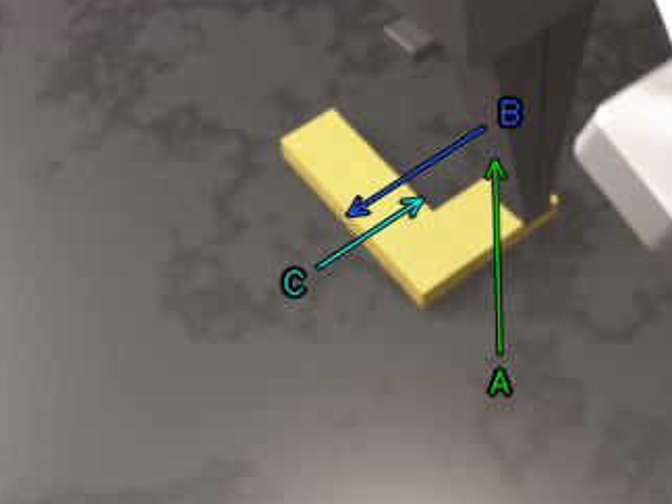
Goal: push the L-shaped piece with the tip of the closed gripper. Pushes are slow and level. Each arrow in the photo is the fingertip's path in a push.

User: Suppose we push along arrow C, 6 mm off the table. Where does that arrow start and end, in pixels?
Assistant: From (318, 267) to (421, 199)

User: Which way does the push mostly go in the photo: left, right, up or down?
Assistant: right

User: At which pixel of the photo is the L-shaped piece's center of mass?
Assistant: (413, 207)

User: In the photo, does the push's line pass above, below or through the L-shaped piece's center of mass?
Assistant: Through it

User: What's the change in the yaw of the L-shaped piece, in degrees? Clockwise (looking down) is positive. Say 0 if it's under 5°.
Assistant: 0
